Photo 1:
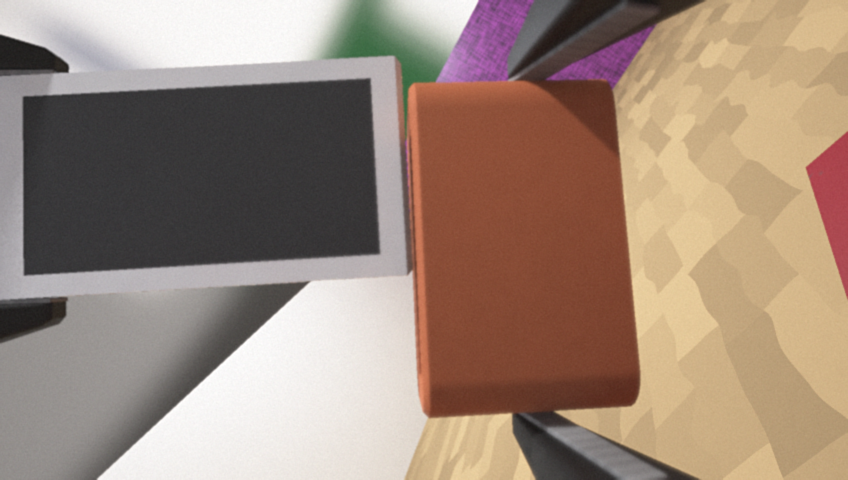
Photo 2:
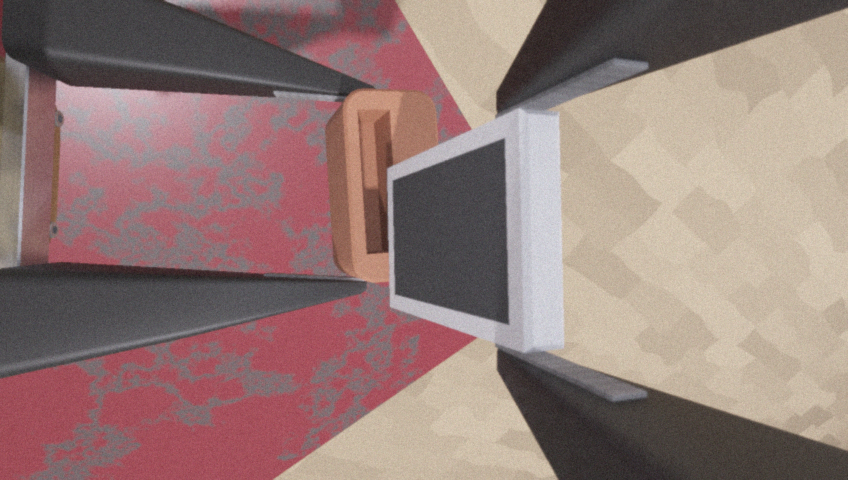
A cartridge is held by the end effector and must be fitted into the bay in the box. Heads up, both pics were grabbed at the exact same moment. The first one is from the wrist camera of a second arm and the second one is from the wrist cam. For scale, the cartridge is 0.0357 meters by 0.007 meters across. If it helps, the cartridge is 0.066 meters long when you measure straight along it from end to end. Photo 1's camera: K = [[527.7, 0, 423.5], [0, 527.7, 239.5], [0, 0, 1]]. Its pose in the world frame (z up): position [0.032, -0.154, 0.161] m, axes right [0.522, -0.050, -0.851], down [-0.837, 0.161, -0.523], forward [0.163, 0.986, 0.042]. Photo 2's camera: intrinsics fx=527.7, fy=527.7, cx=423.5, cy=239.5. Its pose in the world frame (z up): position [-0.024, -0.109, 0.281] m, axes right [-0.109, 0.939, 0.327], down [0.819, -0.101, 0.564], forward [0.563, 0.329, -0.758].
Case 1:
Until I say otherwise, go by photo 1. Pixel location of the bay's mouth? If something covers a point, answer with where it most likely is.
[415, 253]
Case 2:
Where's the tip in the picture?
[407, 168]
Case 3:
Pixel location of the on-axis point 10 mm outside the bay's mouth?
[350, 256]
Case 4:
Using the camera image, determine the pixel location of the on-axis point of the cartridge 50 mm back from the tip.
[104, 185]
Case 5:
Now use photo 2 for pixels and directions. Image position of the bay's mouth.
[378, 181]
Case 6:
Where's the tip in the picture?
[400, 237]
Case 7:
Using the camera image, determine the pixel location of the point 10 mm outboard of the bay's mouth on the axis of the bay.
[388, 177]
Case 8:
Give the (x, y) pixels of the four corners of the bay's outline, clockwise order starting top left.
[357, 108], [389, 109], [398, 252], [366, 254]
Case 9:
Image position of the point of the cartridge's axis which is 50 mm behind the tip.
[493, 232]
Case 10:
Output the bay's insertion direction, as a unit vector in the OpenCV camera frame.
[-0.33, -0.01, 0.94]
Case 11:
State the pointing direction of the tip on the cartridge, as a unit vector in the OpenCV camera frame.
[-0.37, 0.01, 0.93]
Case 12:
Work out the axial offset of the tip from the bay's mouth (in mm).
0.5 mm
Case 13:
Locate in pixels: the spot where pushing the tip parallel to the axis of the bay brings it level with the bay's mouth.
[399, 237]
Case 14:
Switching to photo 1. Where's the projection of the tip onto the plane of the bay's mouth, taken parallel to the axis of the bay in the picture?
[410, 167]
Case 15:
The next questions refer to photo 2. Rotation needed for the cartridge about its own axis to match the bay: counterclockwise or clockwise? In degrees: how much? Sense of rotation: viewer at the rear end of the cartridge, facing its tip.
Counterclockwise, 3 deg
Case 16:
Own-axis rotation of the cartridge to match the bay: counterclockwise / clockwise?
Counterclockwise
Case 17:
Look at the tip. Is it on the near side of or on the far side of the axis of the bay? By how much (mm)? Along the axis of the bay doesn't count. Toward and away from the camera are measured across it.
Far side, 2.9 mm
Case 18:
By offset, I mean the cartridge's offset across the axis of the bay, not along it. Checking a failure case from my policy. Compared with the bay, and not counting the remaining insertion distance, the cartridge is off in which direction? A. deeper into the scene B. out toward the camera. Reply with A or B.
A
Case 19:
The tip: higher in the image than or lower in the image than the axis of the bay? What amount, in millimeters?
Lower, 15.4 mm
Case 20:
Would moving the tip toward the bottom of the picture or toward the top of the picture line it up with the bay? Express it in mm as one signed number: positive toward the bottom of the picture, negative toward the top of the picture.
-15.4
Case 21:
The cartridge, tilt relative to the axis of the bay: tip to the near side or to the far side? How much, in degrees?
Near side, 2 deg
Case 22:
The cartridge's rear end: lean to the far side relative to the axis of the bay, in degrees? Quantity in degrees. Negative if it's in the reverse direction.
2
